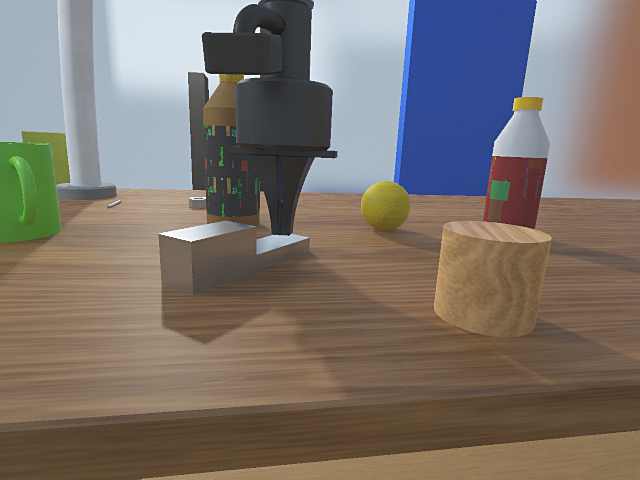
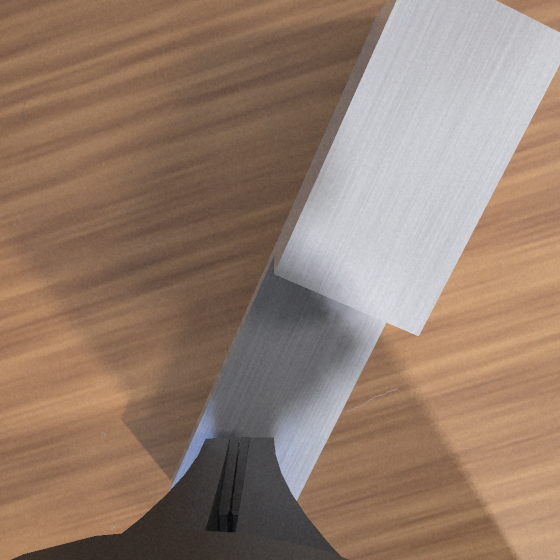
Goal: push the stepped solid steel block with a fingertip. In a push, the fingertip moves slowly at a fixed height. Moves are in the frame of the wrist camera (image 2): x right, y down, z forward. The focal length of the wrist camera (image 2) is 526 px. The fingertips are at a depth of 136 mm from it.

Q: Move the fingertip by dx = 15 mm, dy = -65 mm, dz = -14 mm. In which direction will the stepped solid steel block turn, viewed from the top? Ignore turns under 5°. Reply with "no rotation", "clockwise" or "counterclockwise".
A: clockwise
